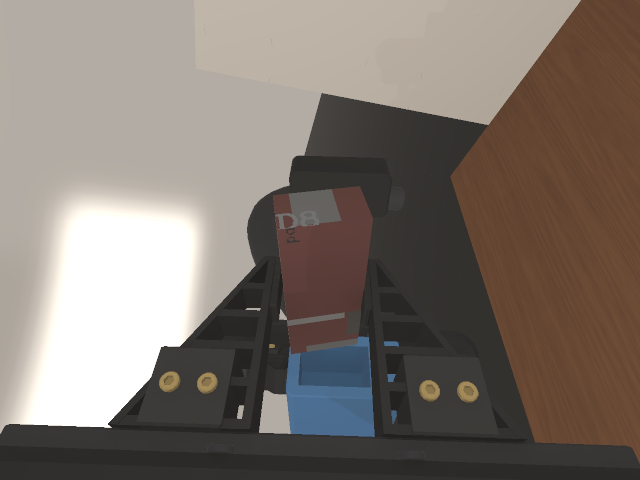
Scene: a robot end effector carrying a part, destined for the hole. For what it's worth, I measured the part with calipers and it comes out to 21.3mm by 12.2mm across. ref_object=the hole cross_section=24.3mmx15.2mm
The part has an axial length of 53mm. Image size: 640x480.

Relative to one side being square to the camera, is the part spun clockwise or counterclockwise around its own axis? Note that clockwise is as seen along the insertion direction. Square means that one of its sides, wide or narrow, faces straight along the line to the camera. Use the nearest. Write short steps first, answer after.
Across its tip, its midline runs from (289,337) to (353,327)
Square to the camera, that would run from (288,332) to (353,332)
So it's rolled about 10° counterclockwise
=> counterclockwise
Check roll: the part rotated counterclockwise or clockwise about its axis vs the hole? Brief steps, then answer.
Across its tip, its midline runs from (289,337) to (353,327)
Matched to the hole, that would run from (288,331) to (353,333)
So it's rolled about 11° counterclockwise
=> counterclockwise
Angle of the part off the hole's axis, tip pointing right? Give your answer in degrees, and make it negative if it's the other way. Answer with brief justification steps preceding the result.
Tip at (321,332)
50 mm back along its center line: (321,217)
If it were straight, that would be at (325,217)
The difference has a component of 4.5 px left
At about 4.24 px/mm, that's 4.5 / 4.24 = 1.1 mm
Its back end leans asin(1.1 / 50) = 1° that way, so its tip points right
=> +1
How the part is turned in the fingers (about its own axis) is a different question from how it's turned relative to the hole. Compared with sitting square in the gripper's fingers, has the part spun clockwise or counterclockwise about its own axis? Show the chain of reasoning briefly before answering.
Across its tip, its midline runs from (289,337) to (353,327)
Square in the fingers, that would run from (288,331) to (353,333)
So it's rolled about 11° counterclockwise
=> counterclockwise
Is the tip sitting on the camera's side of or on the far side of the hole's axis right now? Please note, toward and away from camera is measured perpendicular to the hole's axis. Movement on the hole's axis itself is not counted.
far side
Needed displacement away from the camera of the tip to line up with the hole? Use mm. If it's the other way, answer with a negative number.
-3.3
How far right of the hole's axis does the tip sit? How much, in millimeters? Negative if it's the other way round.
-5.1
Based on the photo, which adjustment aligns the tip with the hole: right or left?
right
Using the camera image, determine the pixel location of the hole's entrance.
(334,365)
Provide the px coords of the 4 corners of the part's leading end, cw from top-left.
(287,321), (349,312), (357,344), (291,354)
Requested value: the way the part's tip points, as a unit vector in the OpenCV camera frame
[0.00, 0.72, 0.70]
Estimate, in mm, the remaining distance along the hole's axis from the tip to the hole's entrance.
15.0 mm
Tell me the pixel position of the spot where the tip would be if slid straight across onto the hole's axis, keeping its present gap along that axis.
(336,342)
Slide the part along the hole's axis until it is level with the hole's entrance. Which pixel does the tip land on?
(320,355)
